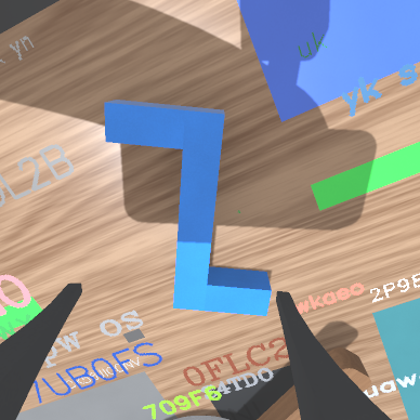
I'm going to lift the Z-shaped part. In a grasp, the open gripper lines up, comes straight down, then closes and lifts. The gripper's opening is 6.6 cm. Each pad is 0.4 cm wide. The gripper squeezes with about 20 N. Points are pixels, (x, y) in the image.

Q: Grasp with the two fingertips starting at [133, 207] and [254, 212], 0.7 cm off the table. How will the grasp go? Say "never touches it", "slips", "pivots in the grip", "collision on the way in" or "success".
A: success
